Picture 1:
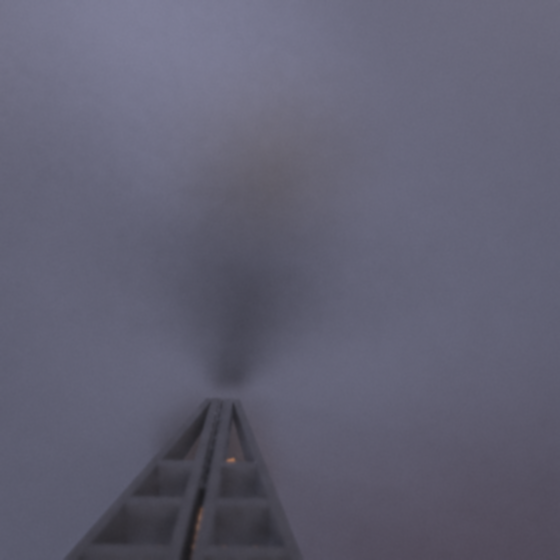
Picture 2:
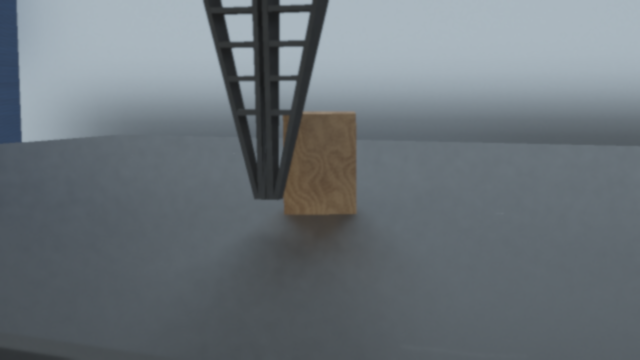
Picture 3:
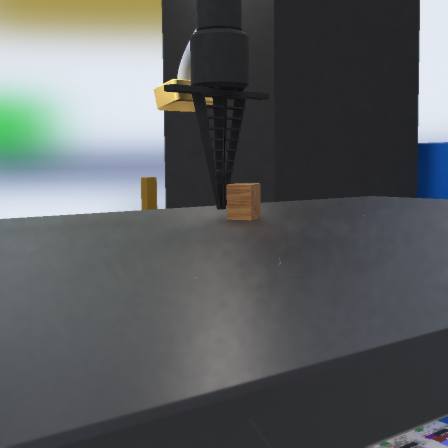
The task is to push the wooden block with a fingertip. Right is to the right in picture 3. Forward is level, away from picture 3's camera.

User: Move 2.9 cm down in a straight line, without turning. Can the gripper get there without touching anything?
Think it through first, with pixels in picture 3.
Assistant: Path of the gripper's tip: (221, 209) to (221, 237)
Height above the table: 0.7 cm to -2.1 cm
After 0.9 cm, a finger hits the table at (220, 217).
Answer: No.
